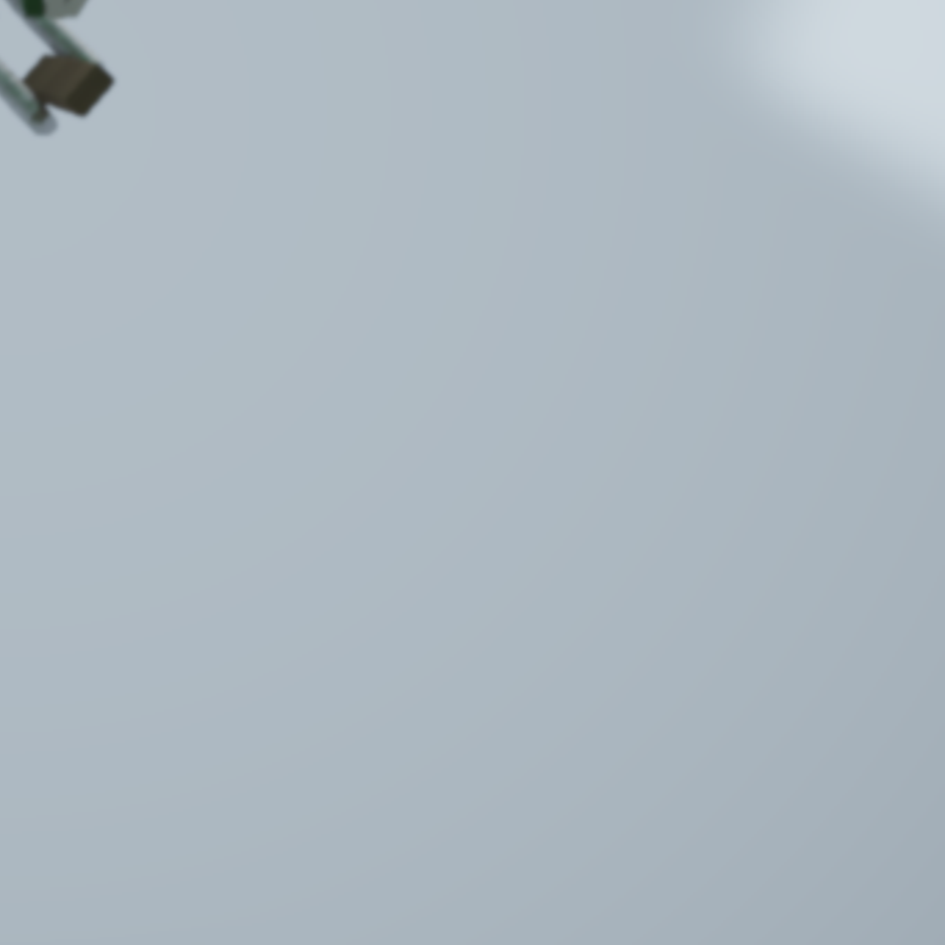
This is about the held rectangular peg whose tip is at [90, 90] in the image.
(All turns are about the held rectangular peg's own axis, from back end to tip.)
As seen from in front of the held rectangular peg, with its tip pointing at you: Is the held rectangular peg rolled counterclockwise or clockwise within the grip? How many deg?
10 degrees counterclockwise
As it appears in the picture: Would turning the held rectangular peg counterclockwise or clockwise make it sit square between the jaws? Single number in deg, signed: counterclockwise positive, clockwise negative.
-10
